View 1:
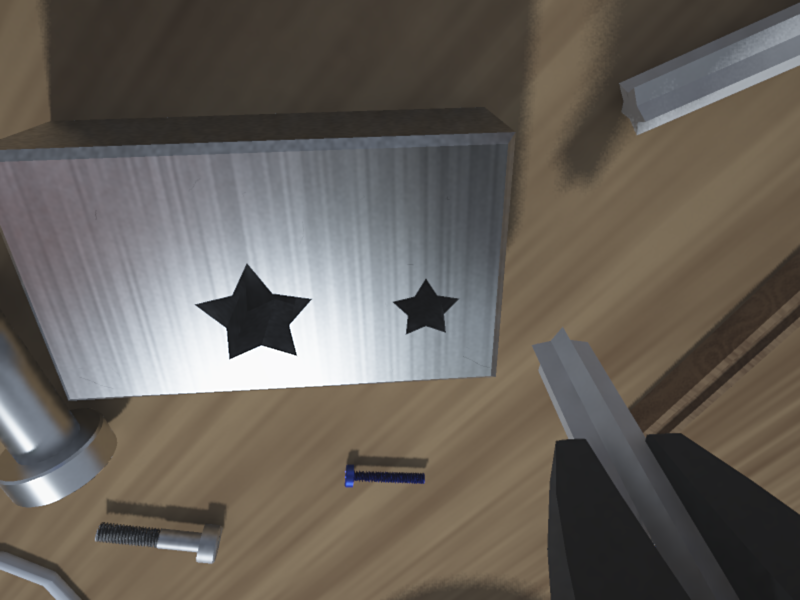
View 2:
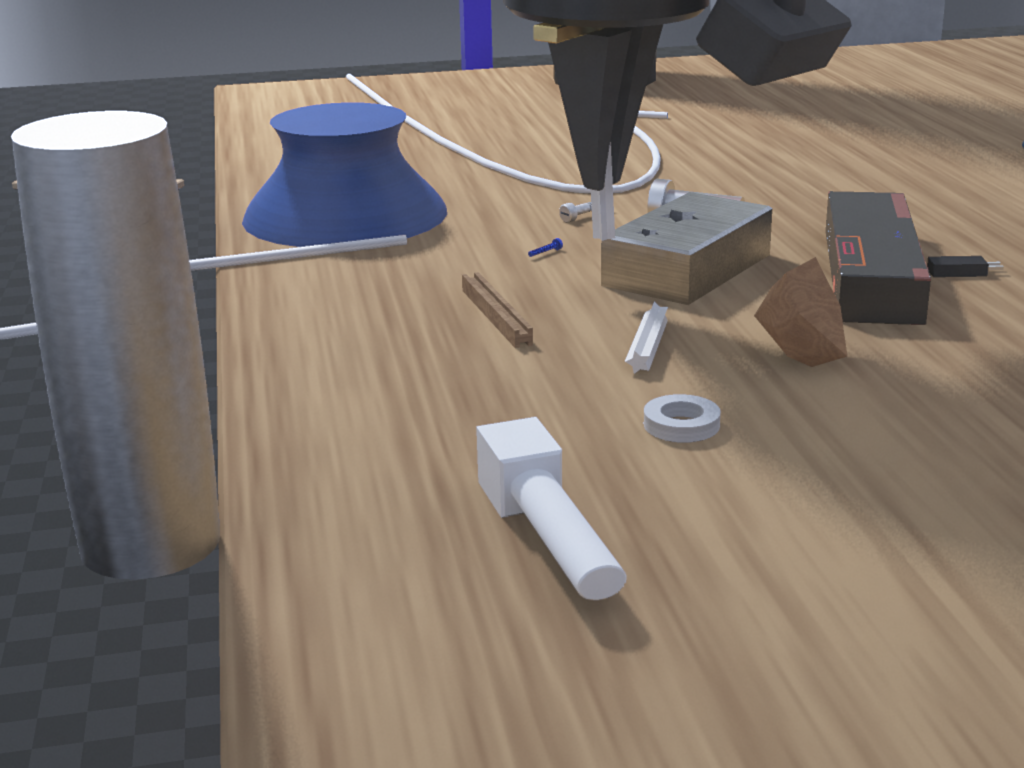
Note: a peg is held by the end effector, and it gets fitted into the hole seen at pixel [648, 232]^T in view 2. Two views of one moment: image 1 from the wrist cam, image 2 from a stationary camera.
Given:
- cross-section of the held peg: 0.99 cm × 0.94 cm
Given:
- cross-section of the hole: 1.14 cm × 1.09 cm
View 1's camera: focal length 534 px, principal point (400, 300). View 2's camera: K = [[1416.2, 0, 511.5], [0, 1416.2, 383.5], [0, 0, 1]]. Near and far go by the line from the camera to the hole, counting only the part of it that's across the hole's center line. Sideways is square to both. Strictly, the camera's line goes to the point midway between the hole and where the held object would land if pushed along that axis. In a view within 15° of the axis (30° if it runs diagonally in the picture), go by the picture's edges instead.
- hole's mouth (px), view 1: (425, 309)
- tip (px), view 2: (605, 237)
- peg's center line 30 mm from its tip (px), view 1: (633, 495)
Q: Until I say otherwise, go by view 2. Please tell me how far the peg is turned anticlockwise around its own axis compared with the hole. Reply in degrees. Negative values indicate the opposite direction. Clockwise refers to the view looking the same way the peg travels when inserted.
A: 0
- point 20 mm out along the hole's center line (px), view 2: (648, 188)
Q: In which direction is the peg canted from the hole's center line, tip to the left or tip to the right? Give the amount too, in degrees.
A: right, 3°
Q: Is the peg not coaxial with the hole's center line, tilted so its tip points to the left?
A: no
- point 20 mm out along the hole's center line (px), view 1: (441, 381)
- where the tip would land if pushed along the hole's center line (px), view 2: (605, 243)
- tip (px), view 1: (558, 350)
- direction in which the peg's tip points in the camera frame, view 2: [0.08, 0.92, 0.38]
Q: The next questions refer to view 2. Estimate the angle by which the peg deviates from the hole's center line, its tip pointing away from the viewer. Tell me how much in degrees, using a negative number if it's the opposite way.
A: -2
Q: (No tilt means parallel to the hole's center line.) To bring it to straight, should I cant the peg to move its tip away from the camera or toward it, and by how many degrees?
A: Tip away from the camera, 2°
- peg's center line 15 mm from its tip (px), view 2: (603, 203)
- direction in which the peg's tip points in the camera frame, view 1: [-0.07, -0.53, 0.84]
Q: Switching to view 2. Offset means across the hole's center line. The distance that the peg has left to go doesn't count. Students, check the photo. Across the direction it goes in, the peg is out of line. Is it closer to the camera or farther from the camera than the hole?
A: Closer
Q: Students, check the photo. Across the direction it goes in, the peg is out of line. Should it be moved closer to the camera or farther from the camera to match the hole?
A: Farther
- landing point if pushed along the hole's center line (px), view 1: (553, 342)
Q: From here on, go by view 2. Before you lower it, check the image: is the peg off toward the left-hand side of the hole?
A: Yes
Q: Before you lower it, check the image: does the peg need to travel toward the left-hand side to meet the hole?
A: No
